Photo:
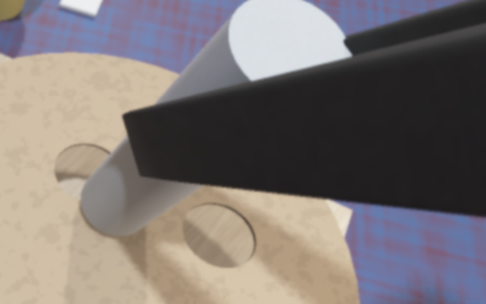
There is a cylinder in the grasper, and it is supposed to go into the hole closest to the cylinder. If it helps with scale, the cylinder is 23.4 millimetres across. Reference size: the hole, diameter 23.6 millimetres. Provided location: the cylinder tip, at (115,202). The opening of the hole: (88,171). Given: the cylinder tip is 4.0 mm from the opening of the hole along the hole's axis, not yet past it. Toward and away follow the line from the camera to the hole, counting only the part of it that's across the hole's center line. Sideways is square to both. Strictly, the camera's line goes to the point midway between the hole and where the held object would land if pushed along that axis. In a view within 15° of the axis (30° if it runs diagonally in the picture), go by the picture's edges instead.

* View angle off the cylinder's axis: 31 degrees
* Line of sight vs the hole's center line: 35 degrees
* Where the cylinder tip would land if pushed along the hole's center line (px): (111,207)
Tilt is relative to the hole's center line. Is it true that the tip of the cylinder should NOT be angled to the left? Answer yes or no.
yes
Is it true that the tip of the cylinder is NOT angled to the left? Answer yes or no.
no
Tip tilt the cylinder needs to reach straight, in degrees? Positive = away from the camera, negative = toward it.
-3°
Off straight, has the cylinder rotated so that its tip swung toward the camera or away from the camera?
Away from the camera
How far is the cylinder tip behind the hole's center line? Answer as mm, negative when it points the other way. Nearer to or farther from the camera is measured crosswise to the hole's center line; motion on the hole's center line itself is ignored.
-8.8
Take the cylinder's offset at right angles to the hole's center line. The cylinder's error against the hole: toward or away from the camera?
Toward
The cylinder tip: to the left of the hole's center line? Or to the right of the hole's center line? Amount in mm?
Right, 12.7 mm
